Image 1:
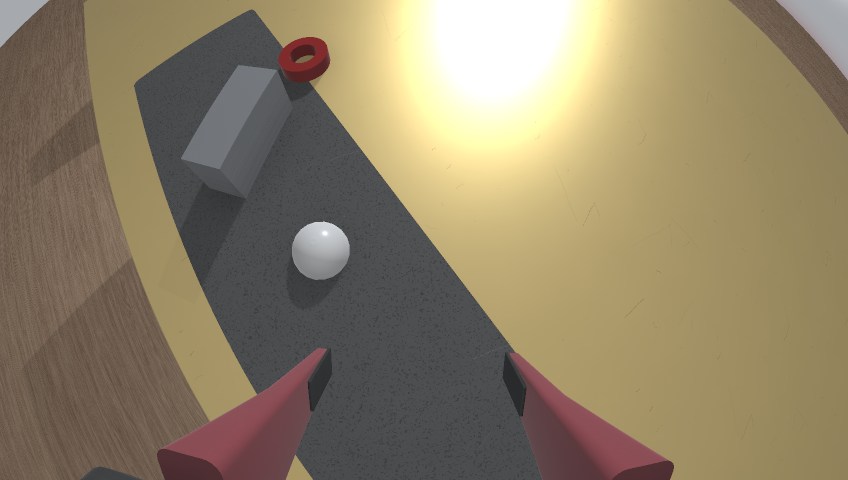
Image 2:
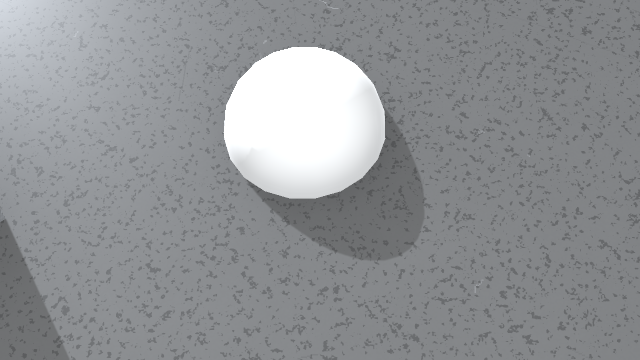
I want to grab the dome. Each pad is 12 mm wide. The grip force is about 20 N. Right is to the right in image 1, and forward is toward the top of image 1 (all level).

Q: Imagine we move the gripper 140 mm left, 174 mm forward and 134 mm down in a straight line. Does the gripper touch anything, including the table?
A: Yes.
